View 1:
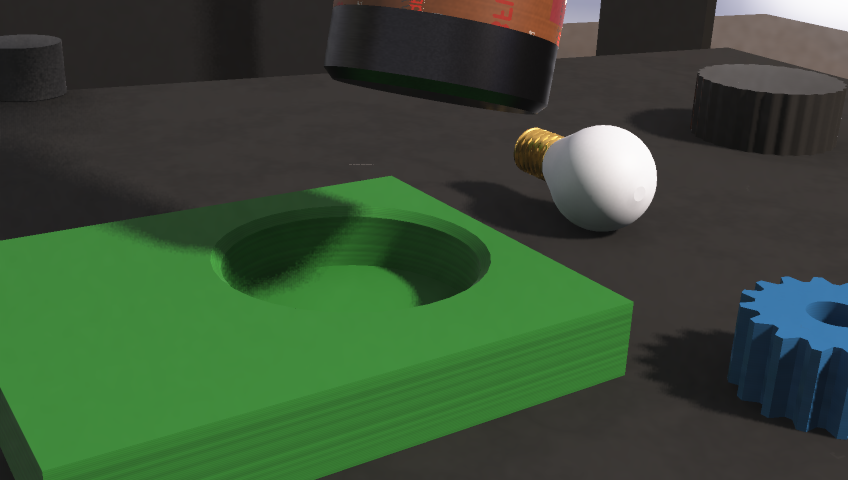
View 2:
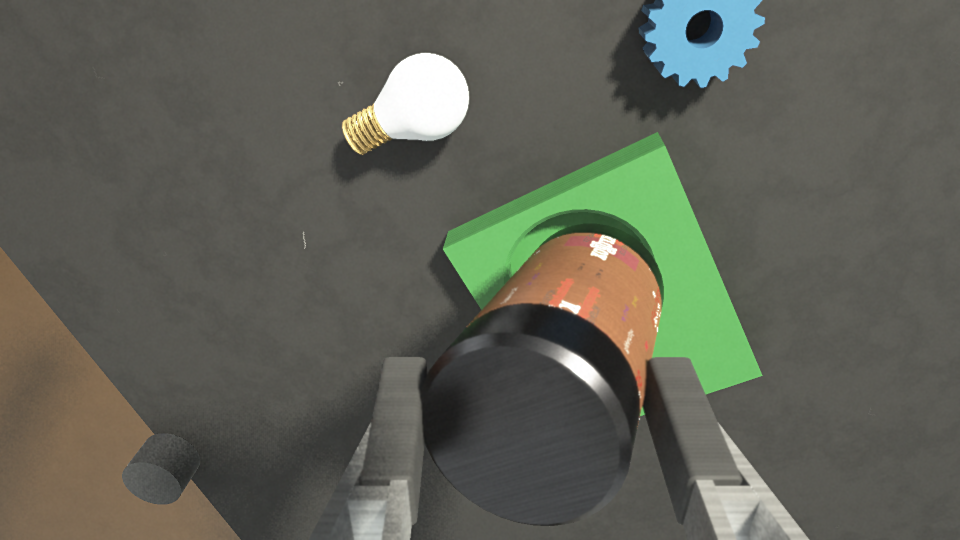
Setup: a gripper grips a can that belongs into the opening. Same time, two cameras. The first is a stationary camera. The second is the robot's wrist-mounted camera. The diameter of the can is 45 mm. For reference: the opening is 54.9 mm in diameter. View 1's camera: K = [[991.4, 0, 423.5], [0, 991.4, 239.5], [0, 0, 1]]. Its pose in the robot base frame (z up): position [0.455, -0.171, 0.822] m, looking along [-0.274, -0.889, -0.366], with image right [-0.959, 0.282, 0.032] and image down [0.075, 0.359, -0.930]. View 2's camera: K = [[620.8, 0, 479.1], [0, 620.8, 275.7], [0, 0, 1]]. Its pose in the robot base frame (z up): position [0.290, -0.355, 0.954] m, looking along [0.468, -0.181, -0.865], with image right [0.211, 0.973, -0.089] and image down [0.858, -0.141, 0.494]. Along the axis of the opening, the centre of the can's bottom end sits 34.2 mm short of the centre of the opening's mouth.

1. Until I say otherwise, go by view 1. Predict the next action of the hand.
Swing the can's tail end 8° left and 15° closer to the camera, pivoting on its leading end. Move the can 1.61 cm left. Then guide it straight in.
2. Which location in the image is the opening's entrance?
x=352, y=252
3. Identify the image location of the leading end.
x=433, y=96
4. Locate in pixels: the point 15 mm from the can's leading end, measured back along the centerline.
x=447, y=21
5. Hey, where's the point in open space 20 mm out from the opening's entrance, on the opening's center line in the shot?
x=352, y=161
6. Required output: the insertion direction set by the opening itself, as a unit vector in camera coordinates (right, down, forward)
[-0.03, 0.93, 0.37]
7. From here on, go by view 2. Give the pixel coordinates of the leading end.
x=593, y=288
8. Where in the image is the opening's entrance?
x=579, y=278
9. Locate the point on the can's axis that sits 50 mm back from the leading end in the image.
x=559, y=354
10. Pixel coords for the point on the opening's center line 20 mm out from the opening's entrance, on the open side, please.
x=581, y=306
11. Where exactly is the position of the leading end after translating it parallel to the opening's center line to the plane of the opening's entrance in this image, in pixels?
x=587, y=242
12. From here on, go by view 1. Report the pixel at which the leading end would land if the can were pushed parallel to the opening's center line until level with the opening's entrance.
x=428, y=255
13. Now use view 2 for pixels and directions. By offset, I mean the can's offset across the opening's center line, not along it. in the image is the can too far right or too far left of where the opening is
too far right
